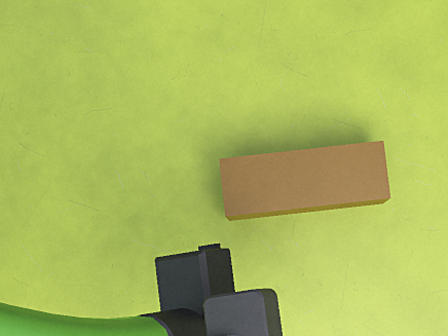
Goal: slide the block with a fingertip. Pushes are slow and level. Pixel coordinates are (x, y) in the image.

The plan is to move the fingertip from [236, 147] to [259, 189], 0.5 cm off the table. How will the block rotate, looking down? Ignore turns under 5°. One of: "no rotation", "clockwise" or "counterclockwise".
counterclockwise
